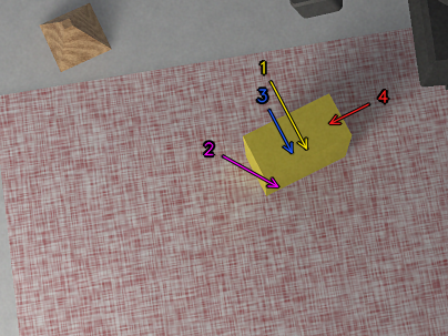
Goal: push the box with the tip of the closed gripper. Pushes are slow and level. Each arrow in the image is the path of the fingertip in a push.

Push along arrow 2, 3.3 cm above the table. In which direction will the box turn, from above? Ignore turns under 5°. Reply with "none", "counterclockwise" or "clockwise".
counterclockwise
